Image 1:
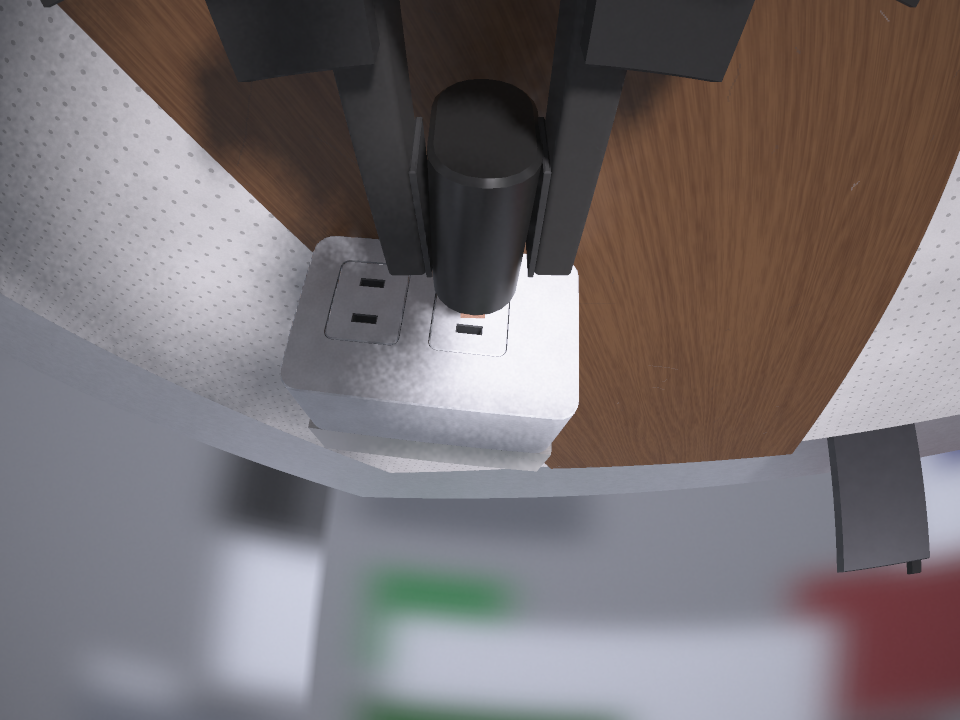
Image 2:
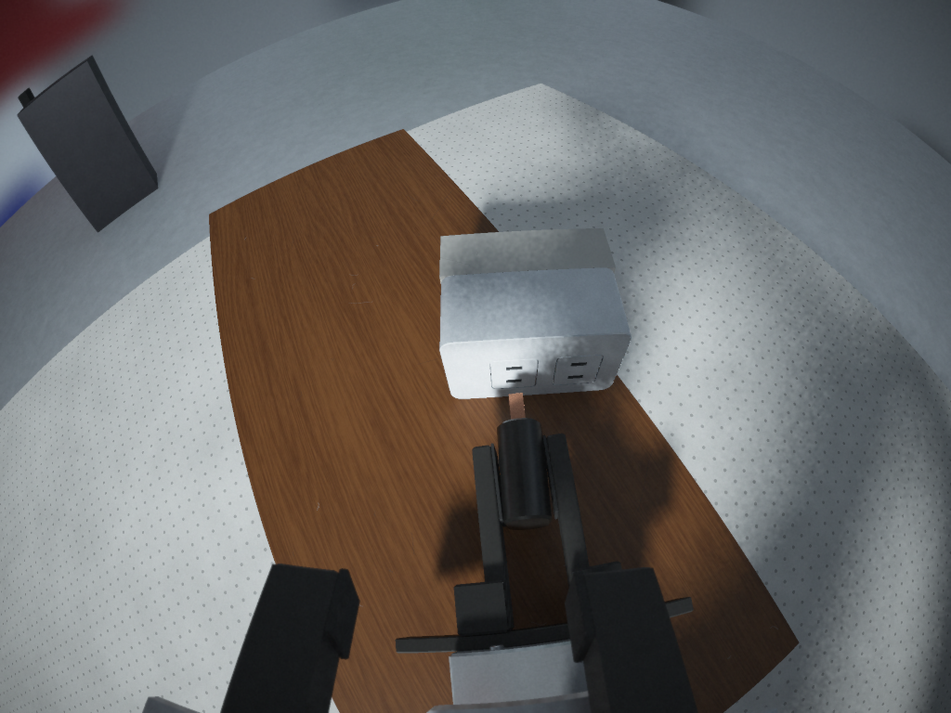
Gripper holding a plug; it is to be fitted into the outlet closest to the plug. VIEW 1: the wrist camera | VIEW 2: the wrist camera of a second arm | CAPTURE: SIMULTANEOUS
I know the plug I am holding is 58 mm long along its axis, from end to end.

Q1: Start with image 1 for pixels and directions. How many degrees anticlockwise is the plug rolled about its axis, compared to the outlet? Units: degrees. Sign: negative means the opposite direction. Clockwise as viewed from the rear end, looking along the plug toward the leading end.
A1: 5

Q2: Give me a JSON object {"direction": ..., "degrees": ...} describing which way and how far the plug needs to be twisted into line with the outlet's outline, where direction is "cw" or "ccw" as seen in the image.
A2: {"direction": "cw", "degrees": 5}

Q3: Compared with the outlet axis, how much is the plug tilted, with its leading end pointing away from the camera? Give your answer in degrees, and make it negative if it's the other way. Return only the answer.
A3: 0

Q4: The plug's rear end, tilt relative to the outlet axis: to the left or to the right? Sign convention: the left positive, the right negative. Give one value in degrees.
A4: 1

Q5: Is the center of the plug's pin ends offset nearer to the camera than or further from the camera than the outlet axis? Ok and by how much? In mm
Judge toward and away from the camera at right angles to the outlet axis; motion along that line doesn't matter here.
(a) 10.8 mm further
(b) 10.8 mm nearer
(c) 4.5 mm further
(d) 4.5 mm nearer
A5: d

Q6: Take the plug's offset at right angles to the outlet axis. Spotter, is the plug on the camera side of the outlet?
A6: Yes

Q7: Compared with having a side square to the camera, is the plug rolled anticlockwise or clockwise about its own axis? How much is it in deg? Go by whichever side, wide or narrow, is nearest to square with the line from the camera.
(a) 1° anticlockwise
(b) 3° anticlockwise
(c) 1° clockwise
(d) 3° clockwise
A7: b
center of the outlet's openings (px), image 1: x=471, y=310
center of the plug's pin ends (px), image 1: x=472, y=295
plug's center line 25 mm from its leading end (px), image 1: x=476, y=237
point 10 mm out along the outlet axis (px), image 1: x=473, y=292
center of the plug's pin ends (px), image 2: x=516, y=399
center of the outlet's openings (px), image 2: x=514, y=374
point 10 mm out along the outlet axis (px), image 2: x=515, y=393
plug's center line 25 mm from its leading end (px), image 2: x=521, y=450
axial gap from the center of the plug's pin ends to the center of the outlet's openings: 15.7 mm
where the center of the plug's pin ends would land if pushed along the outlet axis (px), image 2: x=514, y=370
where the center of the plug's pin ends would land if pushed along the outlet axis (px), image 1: x=469, y=323

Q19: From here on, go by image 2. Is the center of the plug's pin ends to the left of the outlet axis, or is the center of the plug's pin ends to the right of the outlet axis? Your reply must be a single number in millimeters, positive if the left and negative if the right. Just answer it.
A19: -0.2
